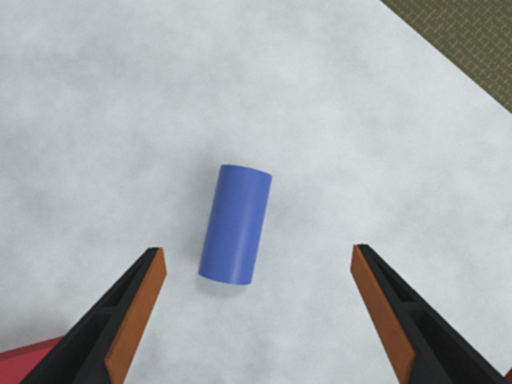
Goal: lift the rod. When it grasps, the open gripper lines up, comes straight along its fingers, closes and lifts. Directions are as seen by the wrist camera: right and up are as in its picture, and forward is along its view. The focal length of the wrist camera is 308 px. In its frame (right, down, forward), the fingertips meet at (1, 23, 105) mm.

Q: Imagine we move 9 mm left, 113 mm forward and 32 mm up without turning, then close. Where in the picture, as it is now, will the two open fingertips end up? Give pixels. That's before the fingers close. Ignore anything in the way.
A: (199, 179) and (289, 178)

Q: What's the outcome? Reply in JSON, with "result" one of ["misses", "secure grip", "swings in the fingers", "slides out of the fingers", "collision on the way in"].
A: {"result": "secure grip"}

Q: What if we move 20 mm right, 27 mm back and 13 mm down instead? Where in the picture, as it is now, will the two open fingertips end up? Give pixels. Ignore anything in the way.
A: (212, 335) and (464, 332)

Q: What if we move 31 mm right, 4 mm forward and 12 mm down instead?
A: (255, 292) and (434, 289)
